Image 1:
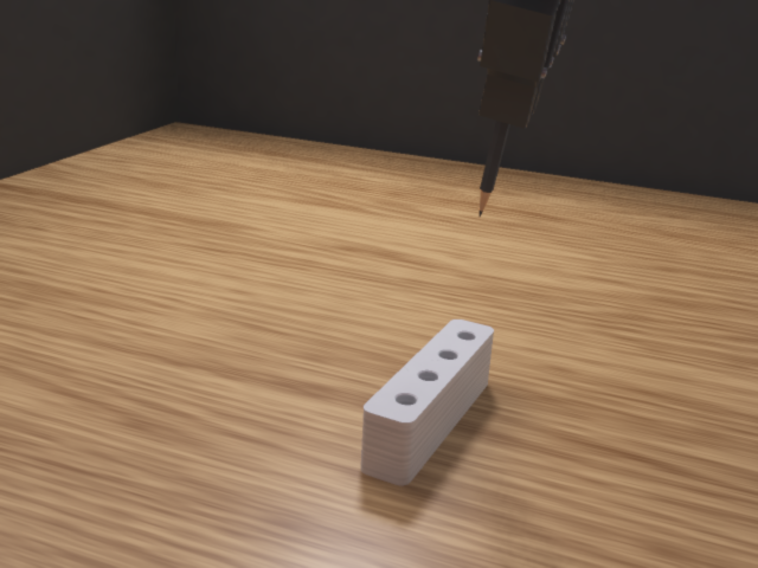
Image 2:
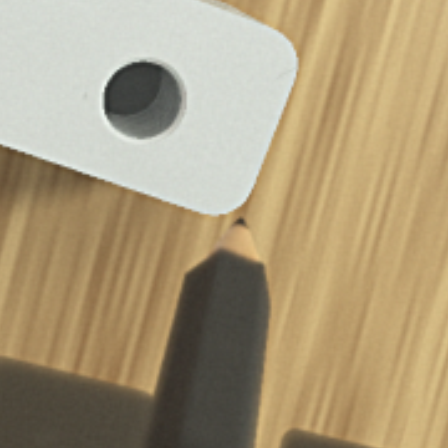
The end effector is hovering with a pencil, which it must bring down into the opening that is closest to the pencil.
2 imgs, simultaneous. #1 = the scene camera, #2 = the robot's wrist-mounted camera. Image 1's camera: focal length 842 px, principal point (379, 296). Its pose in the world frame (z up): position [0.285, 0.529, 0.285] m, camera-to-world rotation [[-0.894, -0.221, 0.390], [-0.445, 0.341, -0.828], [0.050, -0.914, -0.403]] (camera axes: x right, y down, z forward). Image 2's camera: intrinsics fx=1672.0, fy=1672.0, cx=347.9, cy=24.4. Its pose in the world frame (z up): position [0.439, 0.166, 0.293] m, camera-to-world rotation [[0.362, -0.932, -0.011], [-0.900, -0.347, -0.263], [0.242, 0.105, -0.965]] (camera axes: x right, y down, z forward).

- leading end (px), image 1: (479, 216)
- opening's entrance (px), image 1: (466, 335)
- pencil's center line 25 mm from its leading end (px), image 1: (490, 174)
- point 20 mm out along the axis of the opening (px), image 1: (470, 302)
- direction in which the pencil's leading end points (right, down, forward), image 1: [-0.14, 0.78, 0.61]
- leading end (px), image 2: (240, 221)
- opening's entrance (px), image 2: (142, 101)
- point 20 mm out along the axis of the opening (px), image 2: (163, 126)
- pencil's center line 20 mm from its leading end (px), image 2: (224, 307)
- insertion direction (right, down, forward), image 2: [-0.24, -0.10, 0.96]
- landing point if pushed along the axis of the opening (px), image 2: (144, 104)
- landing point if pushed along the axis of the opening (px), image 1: (467, 335)

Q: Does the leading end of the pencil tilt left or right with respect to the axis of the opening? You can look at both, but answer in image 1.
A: left

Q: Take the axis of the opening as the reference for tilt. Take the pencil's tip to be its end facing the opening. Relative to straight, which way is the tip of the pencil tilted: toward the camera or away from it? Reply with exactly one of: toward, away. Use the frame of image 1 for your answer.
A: away

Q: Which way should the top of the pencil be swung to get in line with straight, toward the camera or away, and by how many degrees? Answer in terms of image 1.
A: Away from the camera, 13°
